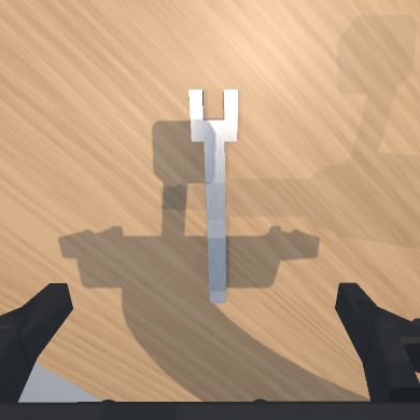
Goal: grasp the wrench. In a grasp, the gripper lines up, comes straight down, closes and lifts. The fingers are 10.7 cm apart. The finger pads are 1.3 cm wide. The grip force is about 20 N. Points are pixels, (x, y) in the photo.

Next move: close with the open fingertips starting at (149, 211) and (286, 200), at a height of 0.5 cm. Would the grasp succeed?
Yes.
